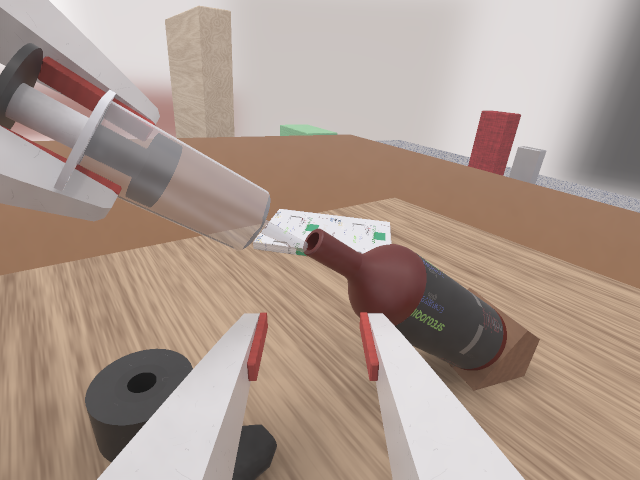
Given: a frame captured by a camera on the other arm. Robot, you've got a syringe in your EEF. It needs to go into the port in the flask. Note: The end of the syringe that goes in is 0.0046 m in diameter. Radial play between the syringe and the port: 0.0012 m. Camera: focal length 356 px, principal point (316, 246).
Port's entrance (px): (312, 241)
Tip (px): (304, 247)
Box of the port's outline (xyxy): [305, 232, 319, 250]
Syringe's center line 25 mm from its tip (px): (242, 215)
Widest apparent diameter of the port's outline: 20 px
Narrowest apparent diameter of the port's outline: 10 px
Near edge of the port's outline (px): (316, 243)
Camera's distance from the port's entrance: 12.4 cm
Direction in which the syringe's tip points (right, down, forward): [0.73, 0.39, 0.56]
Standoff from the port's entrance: 2.1 mm
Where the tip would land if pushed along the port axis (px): (308, 249)
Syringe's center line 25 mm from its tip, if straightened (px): (242, 212)
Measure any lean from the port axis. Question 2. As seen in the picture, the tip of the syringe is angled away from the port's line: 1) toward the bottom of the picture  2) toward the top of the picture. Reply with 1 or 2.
2
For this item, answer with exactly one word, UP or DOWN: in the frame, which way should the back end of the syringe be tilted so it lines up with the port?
UP
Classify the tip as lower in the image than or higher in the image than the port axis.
Lower
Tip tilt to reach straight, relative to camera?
2.4° toward the camera.
